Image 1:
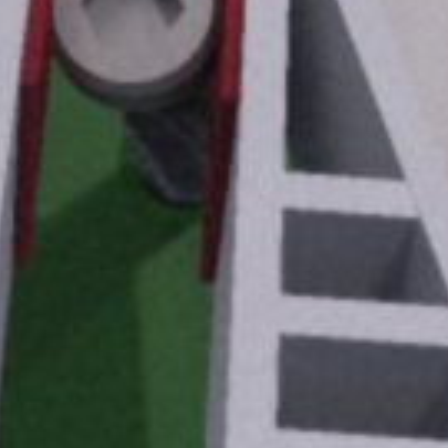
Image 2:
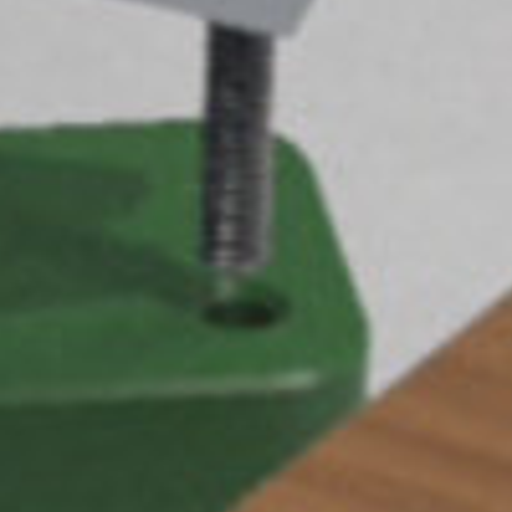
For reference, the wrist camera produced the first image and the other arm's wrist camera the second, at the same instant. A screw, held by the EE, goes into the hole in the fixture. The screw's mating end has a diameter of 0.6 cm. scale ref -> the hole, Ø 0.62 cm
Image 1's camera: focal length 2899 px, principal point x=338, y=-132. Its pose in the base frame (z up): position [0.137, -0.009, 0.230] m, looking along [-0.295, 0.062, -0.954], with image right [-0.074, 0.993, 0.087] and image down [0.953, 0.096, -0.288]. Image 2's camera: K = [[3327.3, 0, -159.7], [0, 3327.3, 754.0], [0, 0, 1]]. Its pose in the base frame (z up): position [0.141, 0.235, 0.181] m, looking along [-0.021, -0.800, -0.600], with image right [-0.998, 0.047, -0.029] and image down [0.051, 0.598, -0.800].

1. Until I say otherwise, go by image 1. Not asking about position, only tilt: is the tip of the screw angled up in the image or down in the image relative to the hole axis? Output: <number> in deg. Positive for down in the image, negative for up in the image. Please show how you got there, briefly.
Tip at x=187, y=158
30 mm back along its center line: x=145, y=42
If it were straight, that would be at x=209, y=50
The difference has a component of 8.2 px up in the image
At about 18.18 px/mm, that's 8.2 / 18.18 = 0.5 mm
Its top leans asin(0.5 / 30) = 1° that way, so its tip points down in the image
Answer: 1
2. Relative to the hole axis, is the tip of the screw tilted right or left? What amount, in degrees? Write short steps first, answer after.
Tip at x=187, y=158
30 mm back along its center line: x=145, y=42
If it were straight, that would be at x=209, y=50
The difference has a component of 63.3 px left
At about 18.79 px/mm, that's 63.3 / 18.79 = 3.4 mm
Its top leans asin(3.4 / 30) = 7° that way, so its tip points right
Answer: 7 deg right
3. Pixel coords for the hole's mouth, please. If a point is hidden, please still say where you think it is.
x=186, y=159
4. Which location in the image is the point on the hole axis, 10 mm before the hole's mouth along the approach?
x=192, y=127
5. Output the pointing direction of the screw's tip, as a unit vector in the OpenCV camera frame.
[0.03, 0.30, 0.95]
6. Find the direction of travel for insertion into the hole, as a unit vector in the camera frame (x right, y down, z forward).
[-0.09, 0.29, 0.95]
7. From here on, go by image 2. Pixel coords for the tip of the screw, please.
x=232, y=260
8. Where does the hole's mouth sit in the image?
x=239, y=304
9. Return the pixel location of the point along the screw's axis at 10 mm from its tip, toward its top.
x=236, y=143
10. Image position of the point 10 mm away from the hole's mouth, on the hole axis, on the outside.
x=244, y=195
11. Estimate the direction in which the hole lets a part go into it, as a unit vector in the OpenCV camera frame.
[0.03, 0.80, 0.60]
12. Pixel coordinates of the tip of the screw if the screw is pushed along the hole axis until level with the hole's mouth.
x=230, y=305
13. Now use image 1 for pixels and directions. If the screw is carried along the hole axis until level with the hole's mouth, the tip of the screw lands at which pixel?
x=185, y=170
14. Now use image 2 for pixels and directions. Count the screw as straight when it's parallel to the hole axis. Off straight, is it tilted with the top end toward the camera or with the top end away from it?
Top away
